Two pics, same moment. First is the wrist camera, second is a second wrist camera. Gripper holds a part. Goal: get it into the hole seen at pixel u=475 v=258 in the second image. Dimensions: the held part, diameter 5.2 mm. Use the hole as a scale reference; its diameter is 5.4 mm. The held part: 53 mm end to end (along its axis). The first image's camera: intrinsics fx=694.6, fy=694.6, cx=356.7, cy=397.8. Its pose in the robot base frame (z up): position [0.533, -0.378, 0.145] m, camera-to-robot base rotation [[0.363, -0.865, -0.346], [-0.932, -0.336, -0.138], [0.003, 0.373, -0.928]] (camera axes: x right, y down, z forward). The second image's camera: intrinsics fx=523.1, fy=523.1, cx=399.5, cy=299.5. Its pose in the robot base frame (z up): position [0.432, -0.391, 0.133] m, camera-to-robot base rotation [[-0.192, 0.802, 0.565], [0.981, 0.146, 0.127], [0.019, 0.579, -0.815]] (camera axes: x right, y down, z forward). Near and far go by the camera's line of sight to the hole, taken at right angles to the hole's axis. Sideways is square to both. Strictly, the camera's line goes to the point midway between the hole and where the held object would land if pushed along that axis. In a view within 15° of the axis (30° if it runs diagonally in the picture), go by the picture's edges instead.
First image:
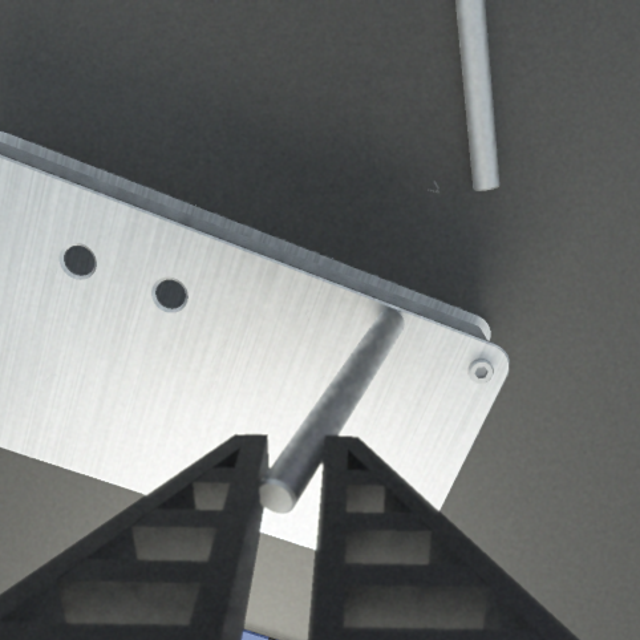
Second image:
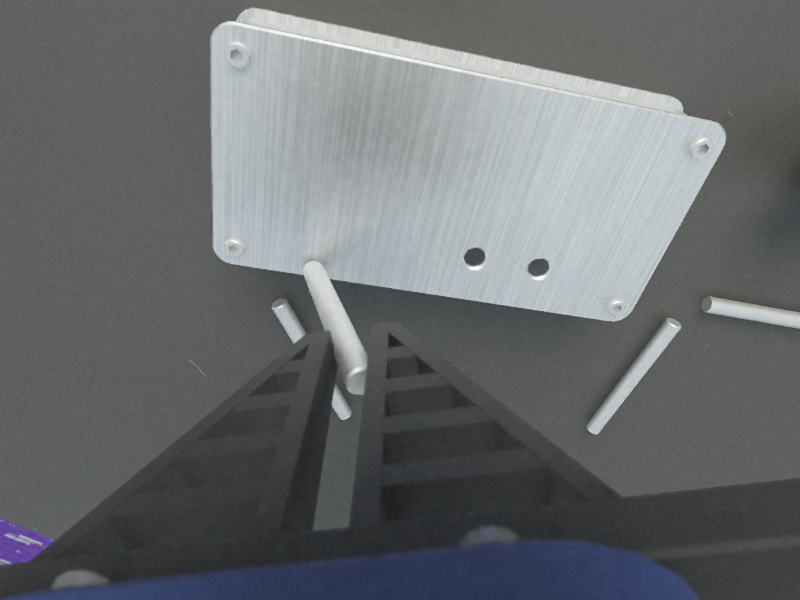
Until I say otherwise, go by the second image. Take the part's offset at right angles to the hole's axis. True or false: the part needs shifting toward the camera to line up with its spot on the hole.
True

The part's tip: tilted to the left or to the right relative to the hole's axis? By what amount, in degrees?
left, 16°

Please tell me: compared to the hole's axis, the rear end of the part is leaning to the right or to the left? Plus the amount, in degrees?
right, 16°

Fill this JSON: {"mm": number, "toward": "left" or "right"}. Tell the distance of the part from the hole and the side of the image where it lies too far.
{"mm": 40, "toward": "left"}

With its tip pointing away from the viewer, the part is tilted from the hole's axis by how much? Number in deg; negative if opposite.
12
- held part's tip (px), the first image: (391, 322)
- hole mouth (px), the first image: (169, 295)
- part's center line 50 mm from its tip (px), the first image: (284, 483)
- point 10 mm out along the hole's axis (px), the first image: (155, 309)
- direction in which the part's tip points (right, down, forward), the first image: [0.30, -0.48, 0.82]
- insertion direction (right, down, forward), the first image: [0.00, -0.37, 0.93]
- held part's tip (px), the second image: (313, 270)
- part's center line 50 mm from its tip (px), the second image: (357, 372)
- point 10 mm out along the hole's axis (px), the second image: (481, 281)
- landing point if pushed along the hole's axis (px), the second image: (313, 268)
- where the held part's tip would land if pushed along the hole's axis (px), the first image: (391, 320)

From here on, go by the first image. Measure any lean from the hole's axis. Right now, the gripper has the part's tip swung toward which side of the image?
Right
